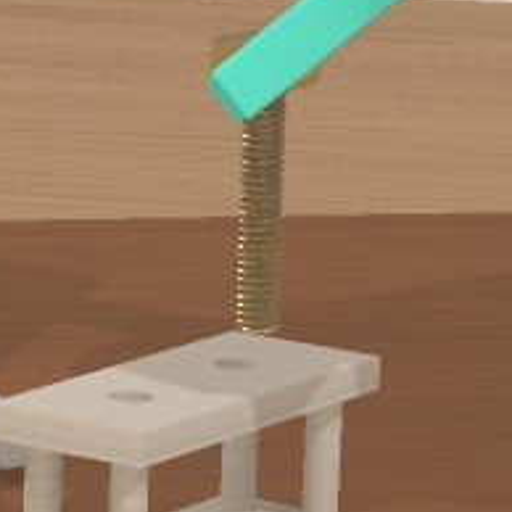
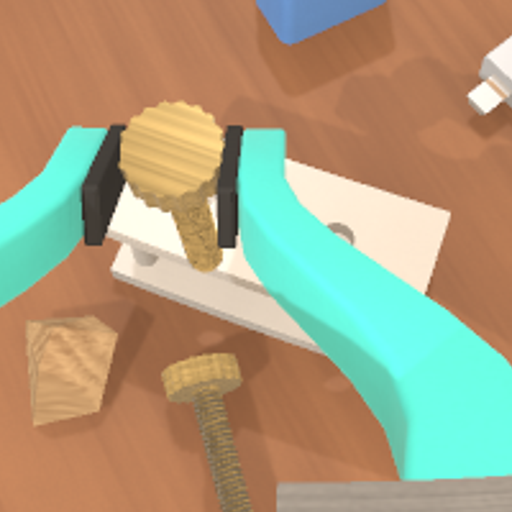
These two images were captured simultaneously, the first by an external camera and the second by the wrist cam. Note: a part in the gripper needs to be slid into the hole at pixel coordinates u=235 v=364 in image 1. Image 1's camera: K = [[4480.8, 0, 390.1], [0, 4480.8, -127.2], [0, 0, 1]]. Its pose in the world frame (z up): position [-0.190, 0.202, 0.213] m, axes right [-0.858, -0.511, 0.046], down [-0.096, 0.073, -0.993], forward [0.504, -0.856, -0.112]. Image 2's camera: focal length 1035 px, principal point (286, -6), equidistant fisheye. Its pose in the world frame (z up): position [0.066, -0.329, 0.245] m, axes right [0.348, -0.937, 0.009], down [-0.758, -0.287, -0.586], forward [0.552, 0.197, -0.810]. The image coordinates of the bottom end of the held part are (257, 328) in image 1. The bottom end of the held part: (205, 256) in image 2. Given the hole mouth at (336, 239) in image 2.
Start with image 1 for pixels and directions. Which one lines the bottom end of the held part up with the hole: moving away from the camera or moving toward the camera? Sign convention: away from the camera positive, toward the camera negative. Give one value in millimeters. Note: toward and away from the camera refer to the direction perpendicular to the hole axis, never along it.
23.2
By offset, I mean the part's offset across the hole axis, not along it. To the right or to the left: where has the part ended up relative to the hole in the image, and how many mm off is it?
To the right, 2.7 mm
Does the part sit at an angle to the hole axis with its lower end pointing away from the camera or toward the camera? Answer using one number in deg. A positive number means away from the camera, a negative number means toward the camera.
3.4
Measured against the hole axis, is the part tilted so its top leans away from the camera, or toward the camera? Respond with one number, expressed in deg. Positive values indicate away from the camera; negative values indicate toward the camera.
-3.4
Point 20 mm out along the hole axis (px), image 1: (241, 222)
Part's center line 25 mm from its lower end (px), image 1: (263, 145)
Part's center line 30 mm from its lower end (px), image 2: (180, 177)
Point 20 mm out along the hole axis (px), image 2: (343, 191)
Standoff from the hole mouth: 10.2 mm
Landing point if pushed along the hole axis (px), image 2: (209, 277)
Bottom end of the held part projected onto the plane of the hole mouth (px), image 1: (254, 403)
